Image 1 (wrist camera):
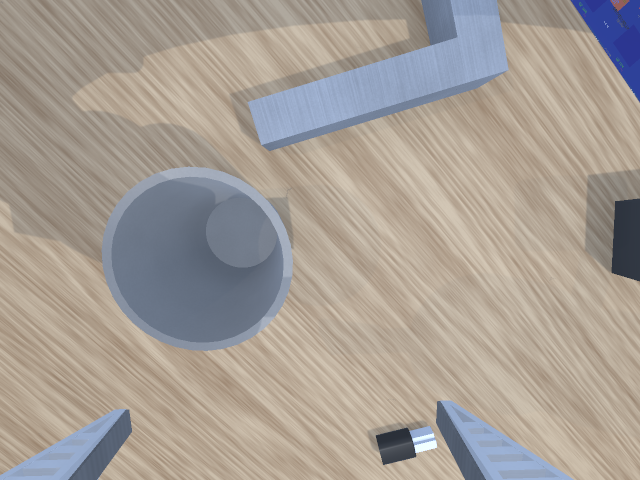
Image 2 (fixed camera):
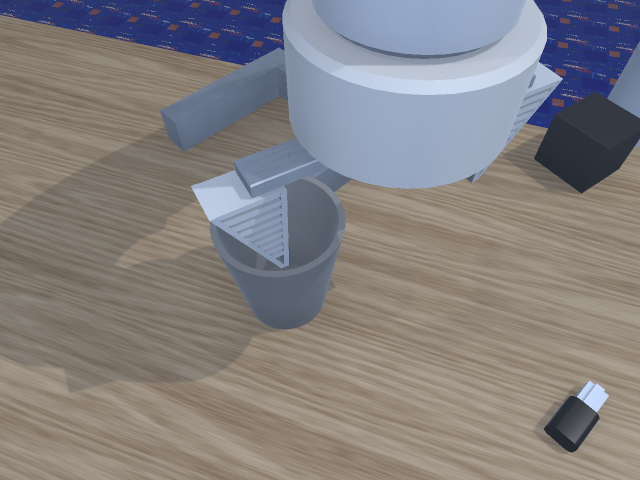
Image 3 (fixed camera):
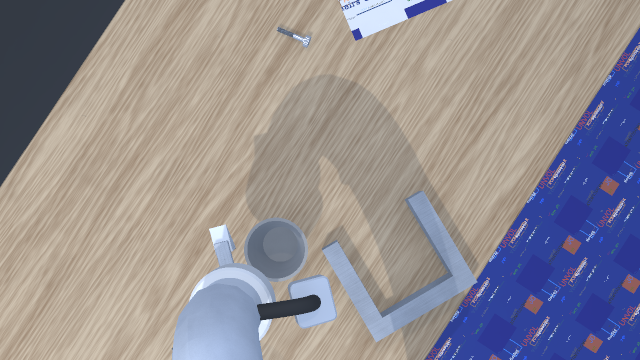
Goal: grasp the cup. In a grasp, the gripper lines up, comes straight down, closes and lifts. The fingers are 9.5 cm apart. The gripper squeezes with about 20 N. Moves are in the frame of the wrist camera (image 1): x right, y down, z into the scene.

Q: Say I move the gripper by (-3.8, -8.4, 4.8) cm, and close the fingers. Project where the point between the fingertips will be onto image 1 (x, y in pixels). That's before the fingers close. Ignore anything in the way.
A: (215, 178)

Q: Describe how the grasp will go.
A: It slips out as the fingers close.

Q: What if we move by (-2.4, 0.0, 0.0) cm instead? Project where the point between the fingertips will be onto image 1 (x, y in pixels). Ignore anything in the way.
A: (209, 416)

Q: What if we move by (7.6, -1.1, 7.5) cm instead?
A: (439, 319)

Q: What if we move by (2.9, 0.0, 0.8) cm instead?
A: (374, 402)
